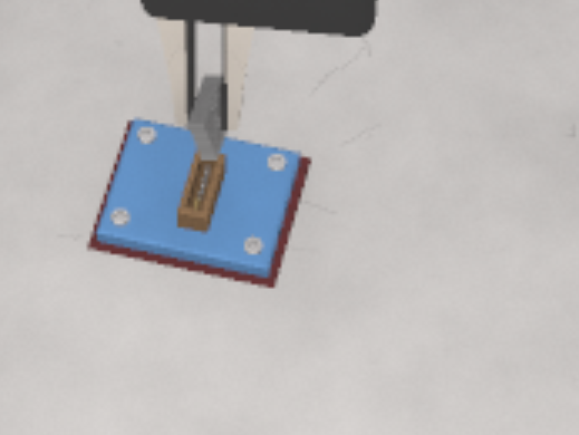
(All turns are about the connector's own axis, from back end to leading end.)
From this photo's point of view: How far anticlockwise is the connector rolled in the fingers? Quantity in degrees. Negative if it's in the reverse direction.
-8

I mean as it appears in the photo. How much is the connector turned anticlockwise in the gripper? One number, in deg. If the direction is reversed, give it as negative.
-8
